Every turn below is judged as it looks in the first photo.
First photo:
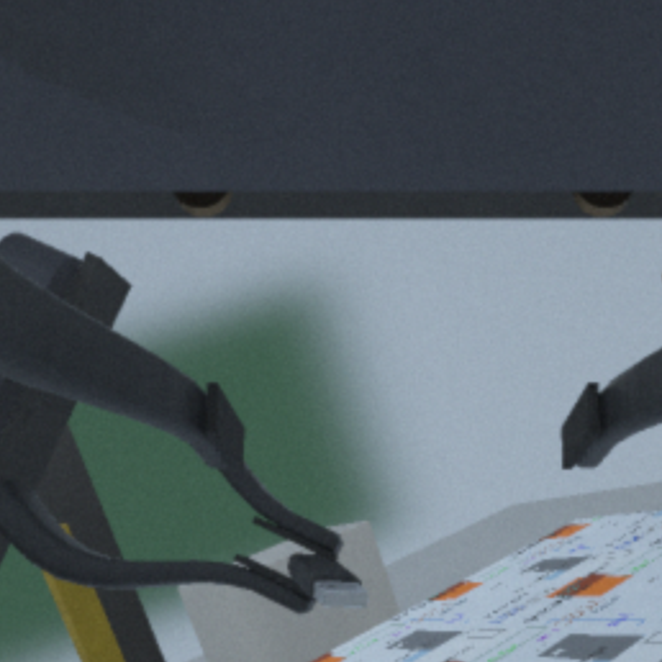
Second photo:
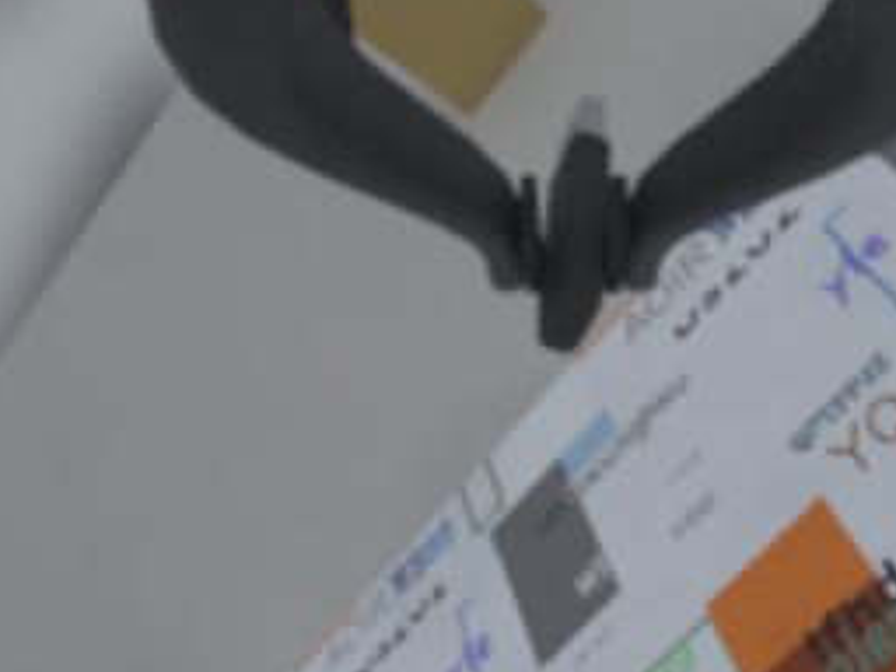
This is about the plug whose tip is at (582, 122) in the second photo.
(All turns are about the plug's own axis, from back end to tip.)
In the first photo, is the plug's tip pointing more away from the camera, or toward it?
toward

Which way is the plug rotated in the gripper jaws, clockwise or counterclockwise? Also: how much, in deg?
counterclockwise, 21 degrees
